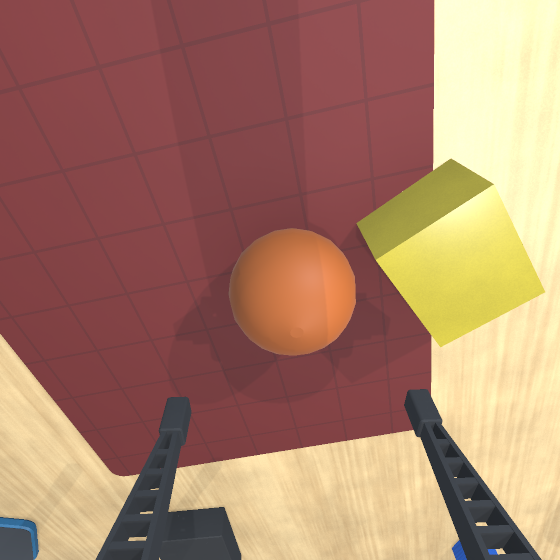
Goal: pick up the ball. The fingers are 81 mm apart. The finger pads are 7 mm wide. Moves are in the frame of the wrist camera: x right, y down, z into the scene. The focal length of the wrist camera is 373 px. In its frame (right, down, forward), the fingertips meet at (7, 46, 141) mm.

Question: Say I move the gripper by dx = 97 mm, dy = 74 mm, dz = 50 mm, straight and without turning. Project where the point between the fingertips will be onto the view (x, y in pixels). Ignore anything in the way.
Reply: (483, 513)

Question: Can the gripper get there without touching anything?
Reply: Yes

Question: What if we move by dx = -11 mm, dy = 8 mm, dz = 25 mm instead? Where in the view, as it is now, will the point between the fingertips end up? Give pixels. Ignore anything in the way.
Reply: (271, 400)

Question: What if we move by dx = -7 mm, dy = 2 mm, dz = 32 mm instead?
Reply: (279, 382)

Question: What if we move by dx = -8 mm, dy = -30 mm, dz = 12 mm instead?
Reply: (278, 318)

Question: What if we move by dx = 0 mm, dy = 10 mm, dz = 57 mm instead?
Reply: (293, 384)

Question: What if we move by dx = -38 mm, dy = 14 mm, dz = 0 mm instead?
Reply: (196, 438)

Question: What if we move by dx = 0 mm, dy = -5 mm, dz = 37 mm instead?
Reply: (294, 365)

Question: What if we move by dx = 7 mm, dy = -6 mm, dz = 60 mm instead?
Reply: (306, 353)
